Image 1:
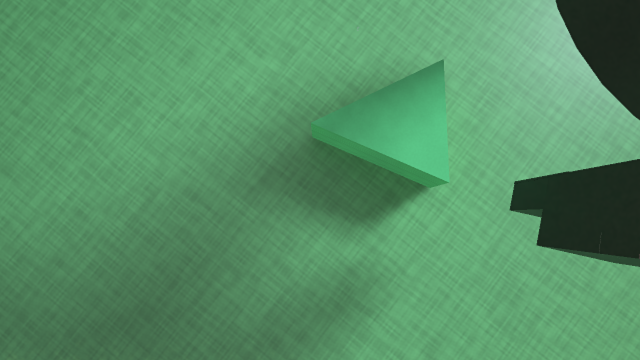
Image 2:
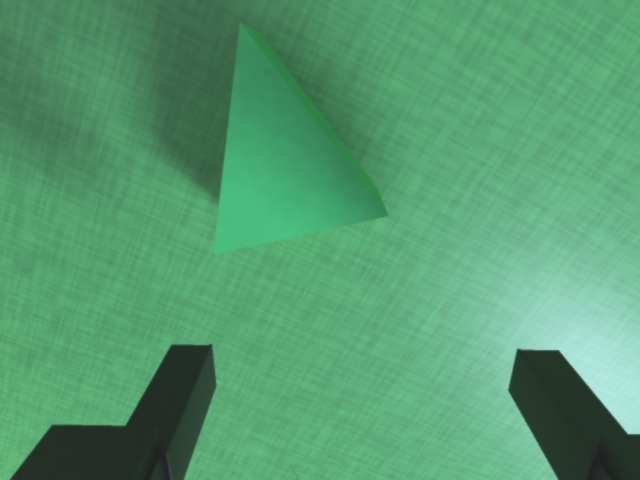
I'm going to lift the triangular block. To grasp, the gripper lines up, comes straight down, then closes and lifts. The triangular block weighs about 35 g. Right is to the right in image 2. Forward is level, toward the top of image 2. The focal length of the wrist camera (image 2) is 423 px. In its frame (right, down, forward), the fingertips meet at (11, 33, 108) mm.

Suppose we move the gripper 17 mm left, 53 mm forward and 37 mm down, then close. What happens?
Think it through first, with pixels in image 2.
Open fingertips: (169, 132) and (430, 135)
Their height above the table: 10 mm
Way in: clear.
The fingers overlap it by 20 mm from their tips.
Width at the pads: 33 mm
Once gripped, the pads press on it about 25° from head-on.
Weight: about 35 g
Center of mass: (286, 161), 7 mm horizontally from the middle of where it's gripped
The pads can hold that.
Answer: It's held firmly, and lifts cleanly.
